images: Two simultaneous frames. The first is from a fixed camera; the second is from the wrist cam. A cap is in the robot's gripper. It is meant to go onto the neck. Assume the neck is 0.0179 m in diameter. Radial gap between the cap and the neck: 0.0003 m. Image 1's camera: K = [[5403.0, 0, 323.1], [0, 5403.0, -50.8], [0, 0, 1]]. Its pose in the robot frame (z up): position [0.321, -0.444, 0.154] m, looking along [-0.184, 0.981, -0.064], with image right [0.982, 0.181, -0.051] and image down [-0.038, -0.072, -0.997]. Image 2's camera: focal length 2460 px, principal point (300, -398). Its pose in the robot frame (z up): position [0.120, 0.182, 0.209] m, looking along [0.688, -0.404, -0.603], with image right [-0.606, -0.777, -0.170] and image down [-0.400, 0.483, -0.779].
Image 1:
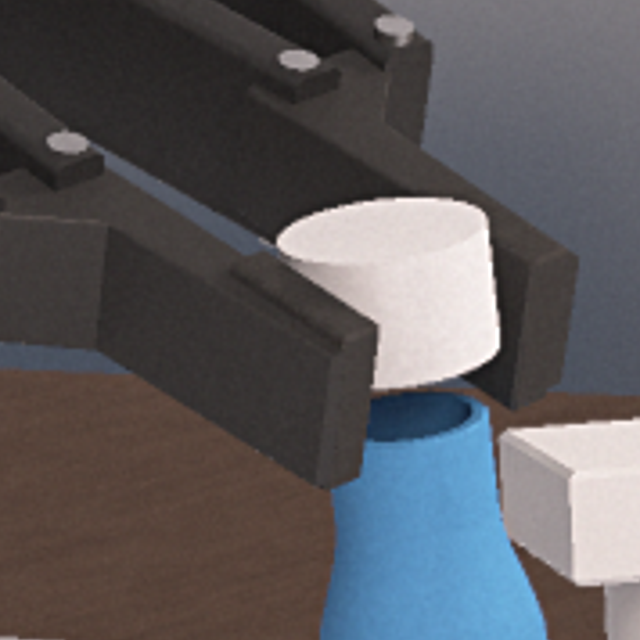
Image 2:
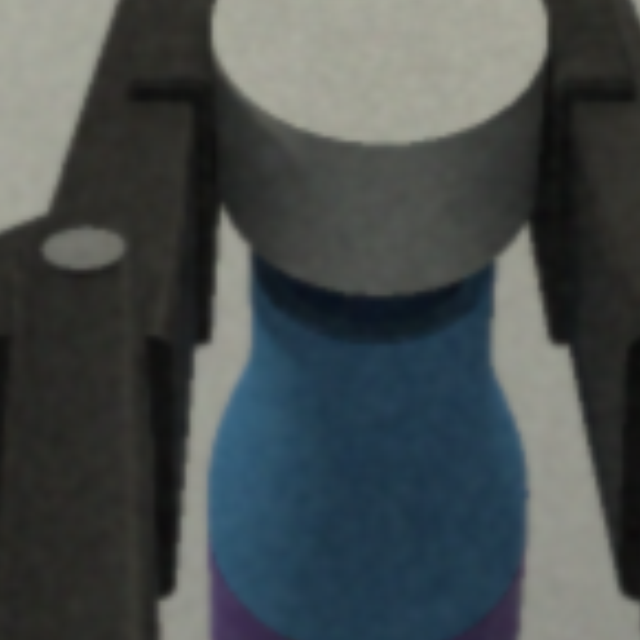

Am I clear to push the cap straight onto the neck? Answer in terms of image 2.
Yes. It's lined up and straight, so push it straight on.

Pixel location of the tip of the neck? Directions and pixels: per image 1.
(405, 418)

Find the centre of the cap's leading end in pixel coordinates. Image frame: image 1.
(396, 355)

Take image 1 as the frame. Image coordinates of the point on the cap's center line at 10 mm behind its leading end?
(386, 267)

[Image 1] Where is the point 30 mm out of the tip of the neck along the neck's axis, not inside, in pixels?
(374, 153)

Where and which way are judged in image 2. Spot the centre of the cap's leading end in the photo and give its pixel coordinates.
(376, 173)

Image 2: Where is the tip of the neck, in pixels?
(373, 243)

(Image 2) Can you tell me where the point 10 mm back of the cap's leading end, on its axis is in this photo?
(378, 68)

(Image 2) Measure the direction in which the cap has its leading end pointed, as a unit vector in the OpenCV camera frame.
[0.00, 0.84, 0.54]

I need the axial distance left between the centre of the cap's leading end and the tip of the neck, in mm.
7.2

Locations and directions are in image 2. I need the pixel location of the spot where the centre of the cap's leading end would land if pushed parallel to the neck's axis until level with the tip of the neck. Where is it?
(374, 245)

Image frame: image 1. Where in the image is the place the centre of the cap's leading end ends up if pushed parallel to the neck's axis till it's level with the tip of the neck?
(404, 418)

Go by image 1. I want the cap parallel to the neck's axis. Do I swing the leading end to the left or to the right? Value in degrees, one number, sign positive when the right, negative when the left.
0
